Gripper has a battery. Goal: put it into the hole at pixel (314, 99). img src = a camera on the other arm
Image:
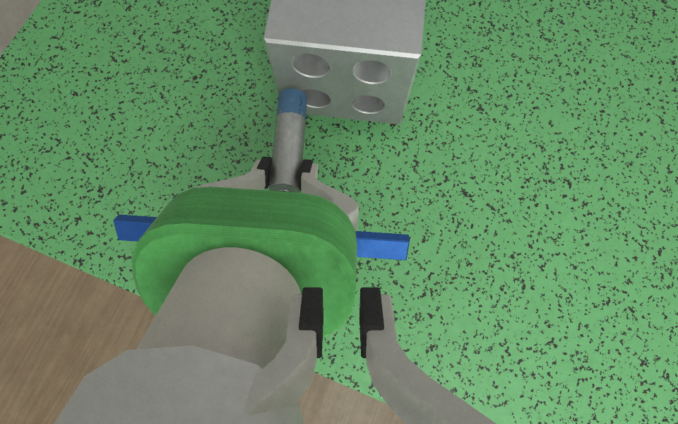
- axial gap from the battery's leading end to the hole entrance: 5 mm
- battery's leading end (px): [293, 96]
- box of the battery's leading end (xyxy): [278, 87, 307, 105]
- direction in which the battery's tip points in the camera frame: [0.03, -0.93, 0.36]
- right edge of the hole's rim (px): [330, 102]

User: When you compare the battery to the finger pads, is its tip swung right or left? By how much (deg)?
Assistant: 2 deg left
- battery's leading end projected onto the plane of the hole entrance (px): [294, 90]

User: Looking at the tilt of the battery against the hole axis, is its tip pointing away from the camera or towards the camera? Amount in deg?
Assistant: 6 deg away

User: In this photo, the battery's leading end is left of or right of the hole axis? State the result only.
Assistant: left

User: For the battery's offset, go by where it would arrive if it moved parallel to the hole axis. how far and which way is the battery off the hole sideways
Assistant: 14 mm left

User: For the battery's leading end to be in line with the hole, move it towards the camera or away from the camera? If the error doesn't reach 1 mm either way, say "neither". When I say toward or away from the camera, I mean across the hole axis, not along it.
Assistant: away

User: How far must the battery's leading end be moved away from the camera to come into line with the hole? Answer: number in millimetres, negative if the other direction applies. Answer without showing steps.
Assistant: 5

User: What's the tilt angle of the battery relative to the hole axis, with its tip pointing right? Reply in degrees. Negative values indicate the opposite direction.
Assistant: -4

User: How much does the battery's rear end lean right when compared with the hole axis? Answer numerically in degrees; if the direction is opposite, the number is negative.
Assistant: 4
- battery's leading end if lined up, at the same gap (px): [313, 105]
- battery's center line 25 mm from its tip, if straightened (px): [286, 132]
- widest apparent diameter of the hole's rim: 33 px
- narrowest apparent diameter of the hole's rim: 17 px
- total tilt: 7 deg
